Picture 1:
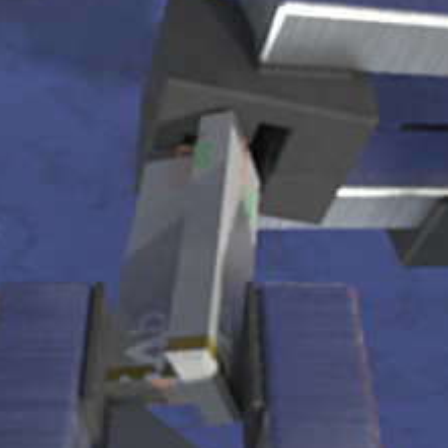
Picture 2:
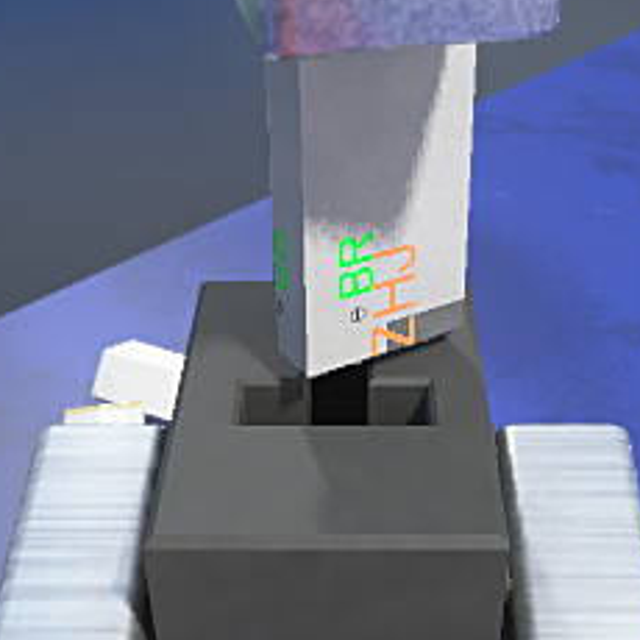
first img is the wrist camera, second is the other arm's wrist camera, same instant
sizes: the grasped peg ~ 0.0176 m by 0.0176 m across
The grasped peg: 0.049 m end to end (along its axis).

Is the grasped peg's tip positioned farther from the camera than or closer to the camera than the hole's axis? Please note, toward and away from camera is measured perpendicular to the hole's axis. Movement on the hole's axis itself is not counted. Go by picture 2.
Farther
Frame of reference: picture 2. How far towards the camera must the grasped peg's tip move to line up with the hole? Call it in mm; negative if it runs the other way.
5.6
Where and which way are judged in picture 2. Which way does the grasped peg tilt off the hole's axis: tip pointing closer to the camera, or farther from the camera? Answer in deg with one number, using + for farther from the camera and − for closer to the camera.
-6
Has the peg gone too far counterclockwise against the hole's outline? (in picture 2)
Yes
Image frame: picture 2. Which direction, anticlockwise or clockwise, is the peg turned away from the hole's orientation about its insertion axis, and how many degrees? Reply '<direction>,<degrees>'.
anticlockwise,32
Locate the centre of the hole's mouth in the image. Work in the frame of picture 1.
(229, 155)
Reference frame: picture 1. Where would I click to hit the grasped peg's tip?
(200, 152)
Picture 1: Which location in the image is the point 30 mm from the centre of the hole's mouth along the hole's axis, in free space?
(234, 289)
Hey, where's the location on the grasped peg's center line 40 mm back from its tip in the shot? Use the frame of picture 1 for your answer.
(172, 339)
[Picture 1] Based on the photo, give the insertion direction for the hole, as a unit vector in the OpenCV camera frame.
[0.01, -0.70, 0.71]
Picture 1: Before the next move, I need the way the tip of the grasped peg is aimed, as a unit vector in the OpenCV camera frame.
[0.12, -0.68, 0.72]
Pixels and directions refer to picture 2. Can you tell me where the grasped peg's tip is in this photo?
(341, 320)
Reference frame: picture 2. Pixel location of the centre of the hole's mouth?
(336, 362)
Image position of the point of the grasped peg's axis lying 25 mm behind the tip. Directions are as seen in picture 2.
(338, 82)
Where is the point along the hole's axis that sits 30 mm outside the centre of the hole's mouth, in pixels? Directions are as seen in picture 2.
(331, 75)
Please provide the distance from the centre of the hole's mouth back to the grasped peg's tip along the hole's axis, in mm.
1.0 mm
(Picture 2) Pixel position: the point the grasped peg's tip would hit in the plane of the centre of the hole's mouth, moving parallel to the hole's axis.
(341, 328)
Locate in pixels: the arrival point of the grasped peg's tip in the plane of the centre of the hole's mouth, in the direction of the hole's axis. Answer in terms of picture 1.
(200, 148)
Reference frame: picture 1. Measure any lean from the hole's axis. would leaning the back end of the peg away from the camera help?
yes
